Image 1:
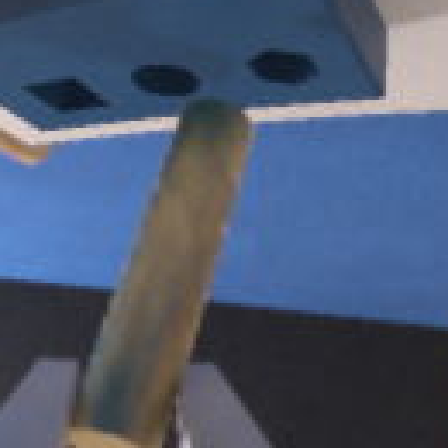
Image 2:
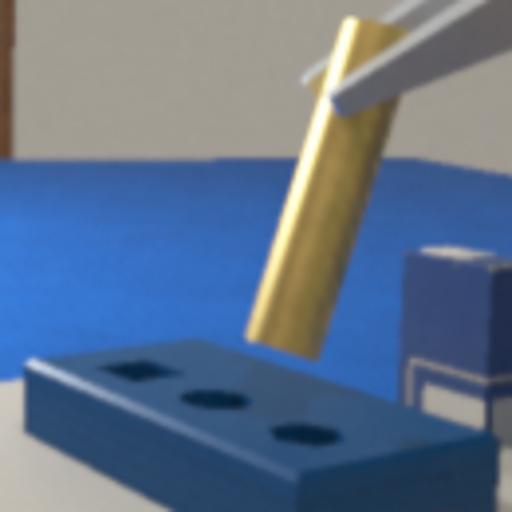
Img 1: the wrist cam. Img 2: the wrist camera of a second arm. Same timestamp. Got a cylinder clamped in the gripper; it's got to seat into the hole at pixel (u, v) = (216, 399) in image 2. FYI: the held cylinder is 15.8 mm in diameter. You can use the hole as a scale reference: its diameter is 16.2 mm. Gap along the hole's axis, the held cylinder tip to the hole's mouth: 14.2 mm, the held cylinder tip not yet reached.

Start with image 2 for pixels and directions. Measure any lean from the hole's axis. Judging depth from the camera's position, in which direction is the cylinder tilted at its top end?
Away from the camera's position
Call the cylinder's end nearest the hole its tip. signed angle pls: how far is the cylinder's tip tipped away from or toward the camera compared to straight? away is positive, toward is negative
-13°
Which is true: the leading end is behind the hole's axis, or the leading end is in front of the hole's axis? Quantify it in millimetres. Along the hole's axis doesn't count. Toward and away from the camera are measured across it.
9.6 mm in front
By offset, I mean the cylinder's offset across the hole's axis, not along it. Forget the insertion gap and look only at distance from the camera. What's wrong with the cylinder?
Too close to the camera.
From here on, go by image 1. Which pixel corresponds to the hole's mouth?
(166, 81)
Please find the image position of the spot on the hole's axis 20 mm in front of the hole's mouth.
(155, 162)
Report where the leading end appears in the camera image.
(216, 126)
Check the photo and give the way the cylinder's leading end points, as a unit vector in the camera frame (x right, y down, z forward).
[0.31, -0.85, 0.43]
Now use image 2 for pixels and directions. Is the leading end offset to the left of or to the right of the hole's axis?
Right
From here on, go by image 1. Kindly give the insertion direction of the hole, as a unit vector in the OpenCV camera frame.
[0.15, -0.98, 0.15]
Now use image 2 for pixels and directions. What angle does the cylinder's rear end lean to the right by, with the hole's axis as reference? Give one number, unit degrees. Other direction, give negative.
15
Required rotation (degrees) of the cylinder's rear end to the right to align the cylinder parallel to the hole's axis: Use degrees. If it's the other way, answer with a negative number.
-15
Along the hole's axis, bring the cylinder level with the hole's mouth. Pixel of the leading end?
(278, 416)
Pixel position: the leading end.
(280, 350)
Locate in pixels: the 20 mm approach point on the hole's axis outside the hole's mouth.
(218, 311)
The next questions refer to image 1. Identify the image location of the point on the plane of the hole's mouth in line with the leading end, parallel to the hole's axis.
(223, 65)
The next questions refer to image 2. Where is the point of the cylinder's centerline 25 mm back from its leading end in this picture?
(316, 238)
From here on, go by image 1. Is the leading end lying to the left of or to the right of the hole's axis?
Right
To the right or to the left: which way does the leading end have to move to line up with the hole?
Left
